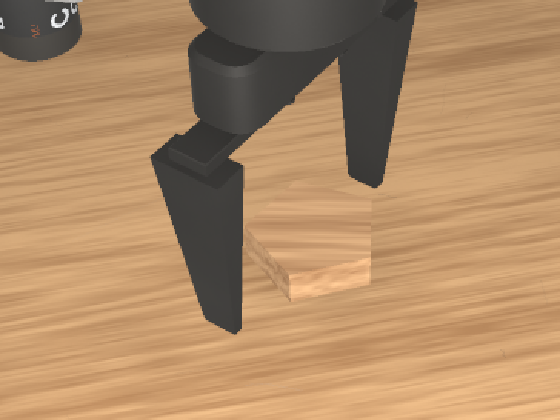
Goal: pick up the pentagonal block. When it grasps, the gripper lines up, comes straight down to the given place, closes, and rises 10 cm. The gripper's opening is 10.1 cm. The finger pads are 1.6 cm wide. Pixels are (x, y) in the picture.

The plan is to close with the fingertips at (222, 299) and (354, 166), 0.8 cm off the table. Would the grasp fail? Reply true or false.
false
